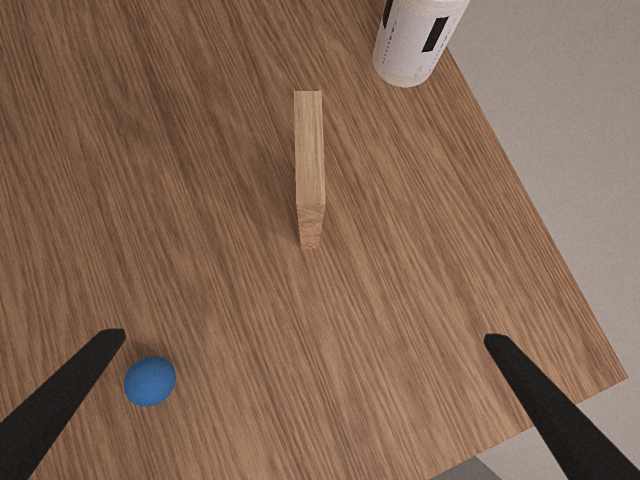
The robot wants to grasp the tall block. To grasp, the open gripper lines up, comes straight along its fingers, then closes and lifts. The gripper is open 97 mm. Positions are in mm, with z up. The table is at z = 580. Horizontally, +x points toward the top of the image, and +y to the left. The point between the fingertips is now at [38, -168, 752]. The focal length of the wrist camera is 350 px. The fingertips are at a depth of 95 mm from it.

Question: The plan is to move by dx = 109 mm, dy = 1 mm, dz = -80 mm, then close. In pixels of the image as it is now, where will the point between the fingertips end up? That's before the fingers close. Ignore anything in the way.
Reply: [306, 118]

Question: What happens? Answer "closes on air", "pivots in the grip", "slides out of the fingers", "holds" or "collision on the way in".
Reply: holds

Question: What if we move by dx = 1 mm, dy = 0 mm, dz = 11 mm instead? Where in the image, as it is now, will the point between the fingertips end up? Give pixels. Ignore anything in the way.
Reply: [307, 336]

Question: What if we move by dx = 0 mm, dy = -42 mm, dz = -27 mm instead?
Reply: [427, 329]
